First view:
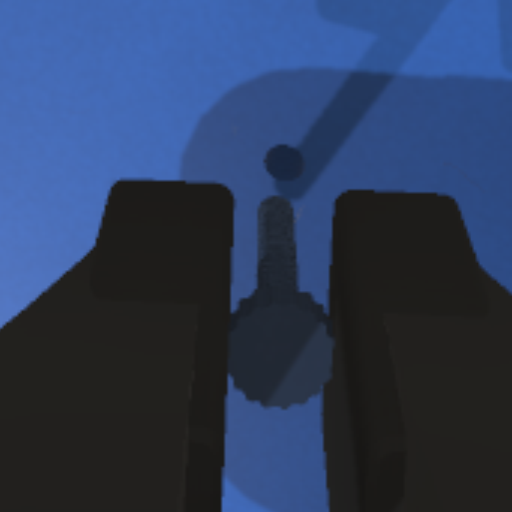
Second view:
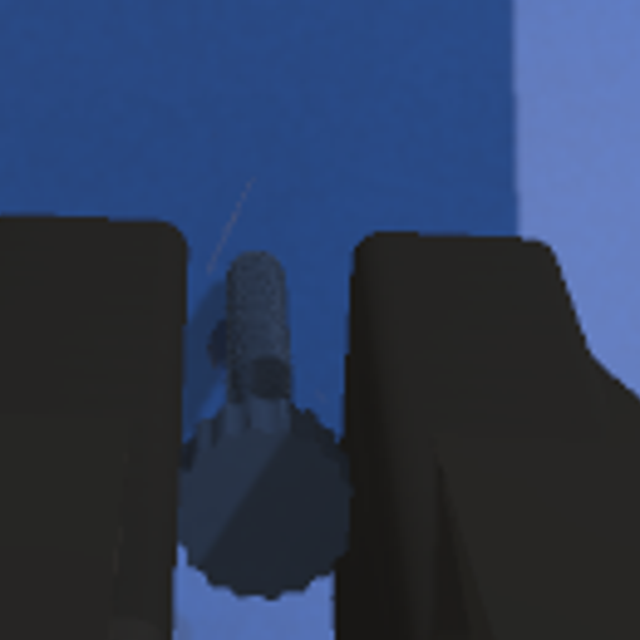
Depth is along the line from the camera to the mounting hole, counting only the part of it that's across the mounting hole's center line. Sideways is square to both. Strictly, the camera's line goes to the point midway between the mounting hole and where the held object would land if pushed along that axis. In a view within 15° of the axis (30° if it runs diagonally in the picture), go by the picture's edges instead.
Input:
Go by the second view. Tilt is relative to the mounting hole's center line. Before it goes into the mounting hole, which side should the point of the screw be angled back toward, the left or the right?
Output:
It should be angled back toward the left.

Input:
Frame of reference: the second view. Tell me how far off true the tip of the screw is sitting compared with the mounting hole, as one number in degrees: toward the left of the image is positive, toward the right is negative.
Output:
-12°

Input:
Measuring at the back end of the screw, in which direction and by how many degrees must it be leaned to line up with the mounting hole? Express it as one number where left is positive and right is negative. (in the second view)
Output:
-12°

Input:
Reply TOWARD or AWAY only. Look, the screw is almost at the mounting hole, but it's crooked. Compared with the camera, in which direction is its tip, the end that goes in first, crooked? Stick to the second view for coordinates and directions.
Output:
TOWARD

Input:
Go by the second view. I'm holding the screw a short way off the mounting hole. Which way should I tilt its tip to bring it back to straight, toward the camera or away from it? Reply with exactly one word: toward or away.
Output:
away

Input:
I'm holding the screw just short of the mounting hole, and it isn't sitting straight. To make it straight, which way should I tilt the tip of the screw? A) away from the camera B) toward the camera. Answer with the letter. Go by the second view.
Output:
A

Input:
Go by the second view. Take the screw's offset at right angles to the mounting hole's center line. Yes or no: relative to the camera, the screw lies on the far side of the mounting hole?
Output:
No

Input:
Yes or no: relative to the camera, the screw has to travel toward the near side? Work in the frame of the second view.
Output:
No

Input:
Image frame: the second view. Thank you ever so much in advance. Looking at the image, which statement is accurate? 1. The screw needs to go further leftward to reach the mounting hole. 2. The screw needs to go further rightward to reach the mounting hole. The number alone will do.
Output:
1
